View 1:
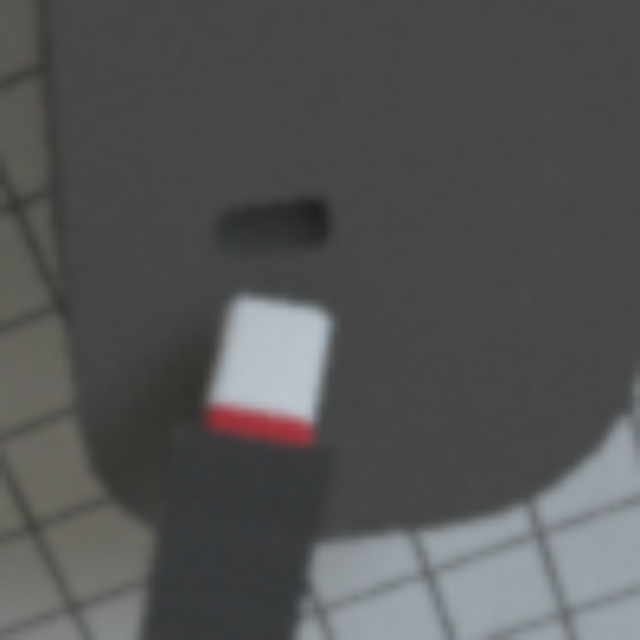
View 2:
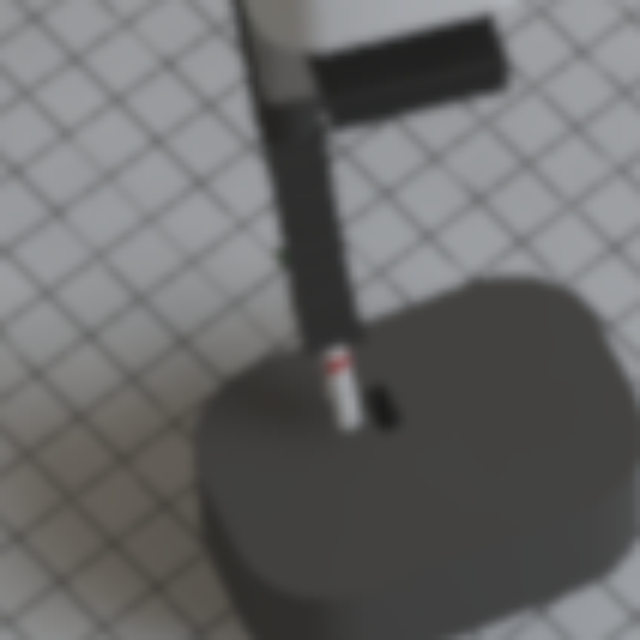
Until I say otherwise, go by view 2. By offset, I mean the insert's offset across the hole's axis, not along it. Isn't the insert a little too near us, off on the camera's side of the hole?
Yes
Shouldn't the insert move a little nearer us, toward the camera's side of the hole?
No
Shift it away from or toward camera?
Away
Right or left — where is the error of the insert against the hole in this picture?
Left
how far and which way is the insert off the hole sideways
4.5 mm left
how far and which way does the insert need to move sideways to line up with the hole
4.5 mm right
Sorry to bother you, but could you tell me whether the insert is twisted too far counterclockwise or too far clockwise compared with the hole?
Clockwise
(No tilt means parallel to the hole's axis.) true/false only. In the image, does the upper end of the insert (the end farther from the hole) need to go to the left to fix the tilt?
false
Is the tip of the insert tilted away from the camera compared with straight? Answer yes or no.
no
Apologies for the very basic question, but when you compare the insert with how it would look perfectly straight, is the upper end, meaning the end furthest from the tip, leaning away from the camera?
Yes
